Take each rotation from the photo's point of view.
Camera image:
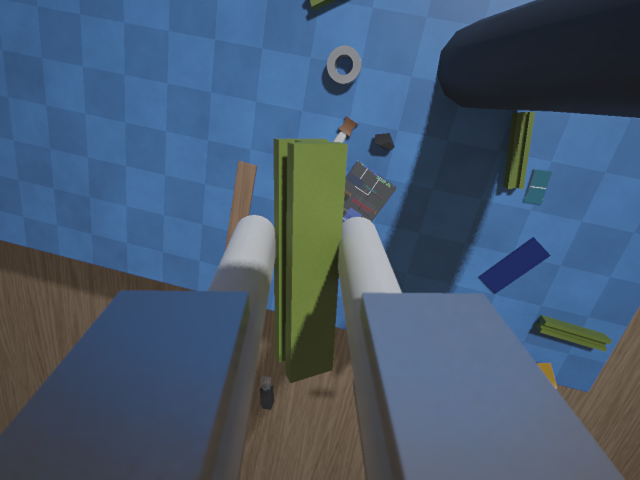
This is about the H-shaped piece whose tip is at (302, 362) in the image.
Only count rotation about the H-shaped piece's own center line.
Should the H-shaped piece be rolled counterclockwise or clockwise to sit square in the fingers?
clockwise
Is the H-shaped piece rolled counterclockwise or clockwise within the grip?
counterclockwise
